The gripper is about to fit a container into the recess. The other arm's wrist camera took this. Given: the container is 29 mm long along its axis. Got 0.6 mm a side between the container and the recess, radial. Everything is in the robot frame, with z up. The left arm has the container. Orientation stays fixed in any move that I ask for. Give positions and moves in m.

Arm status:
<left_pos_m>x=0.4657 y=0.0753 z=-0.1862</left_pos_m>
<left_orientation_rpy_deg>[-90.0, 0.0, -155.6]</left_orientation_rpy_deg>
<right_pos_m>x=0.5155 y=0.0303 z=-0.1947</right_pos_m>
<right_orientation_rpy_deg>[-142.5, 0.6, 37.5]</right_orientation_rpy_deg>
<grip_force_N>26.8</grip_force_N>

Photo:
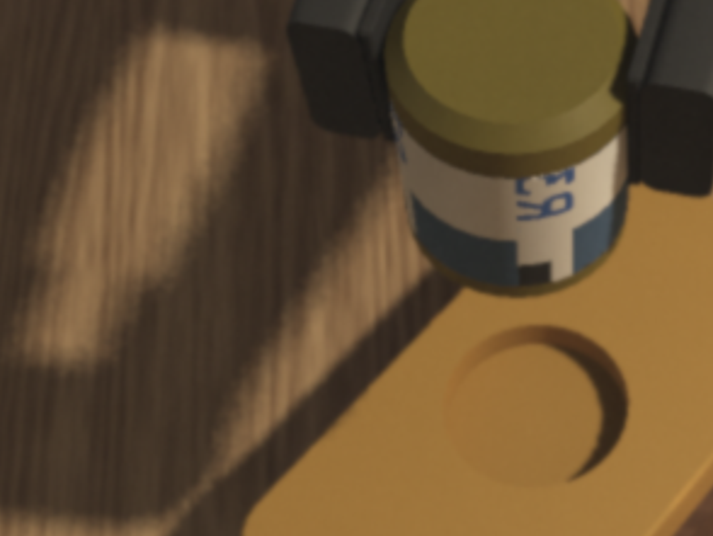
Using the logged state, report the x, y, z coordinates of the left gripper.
x=0.4657 y=0.0753 z=-0.1862
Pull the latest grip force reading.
26.8 N
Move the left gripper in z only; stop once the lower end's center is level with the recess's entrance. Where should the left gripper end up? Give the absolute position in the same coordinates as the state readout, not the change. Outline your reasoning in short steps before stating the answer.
Now at x=0.4657 y=0.0753 z=-0.1862
Move by x=0.0000 y=0.0000 z=-0.0433
x: 0.4657 + 0.0000 = 0.4657
y: 0.0753 + 0.0000 = 0.0753
z: -0.1862 - 0.0433 = -0.2295
So: x=0.4657 y=0.0753 z=-0.2295
